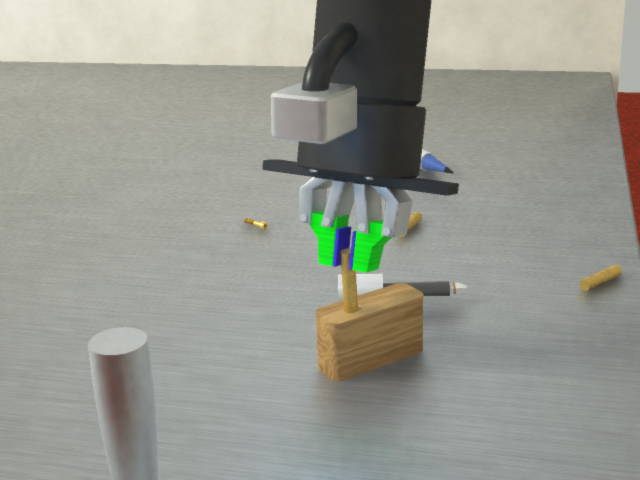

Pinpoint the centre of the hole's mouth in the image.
(353, 308)
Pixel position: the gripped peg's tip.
(351, 310)
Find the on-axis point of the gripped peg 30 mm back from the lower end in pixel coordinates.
(348, 262)
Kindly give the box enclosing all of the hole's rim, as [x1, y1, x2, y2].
[345, 304, 360, 311]
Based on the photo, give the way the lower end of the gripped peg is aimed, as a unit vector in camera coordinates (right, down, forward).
[0.06, 0.94, 0.35]
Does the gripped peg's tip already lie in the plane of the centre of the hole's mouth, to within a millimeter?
yes
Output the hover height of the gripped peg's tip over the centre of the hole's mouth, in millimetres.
0.3 mm
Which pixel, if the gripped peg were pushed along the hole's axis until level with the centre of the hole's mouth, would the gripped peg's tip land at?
(351, 310)
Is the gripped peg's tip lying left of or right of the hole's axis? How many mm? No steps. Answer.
left, 1.4 mm
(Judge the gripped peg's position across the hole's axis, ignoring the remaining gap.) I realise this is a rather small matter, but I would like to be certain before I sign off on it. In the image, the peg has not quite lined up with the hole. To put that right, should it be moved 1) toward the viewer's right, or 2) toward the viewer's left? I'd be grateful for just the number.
1
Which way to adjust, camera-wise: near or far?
Far.
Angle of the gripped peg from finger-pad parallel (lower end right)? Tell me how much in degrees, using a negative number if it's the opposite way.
2
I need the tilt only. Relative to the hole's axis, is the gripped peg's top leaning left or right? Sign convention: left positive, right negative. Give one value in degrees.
2
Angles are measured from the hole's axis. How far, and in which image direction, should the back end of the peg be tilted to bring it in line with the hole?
2° to the right
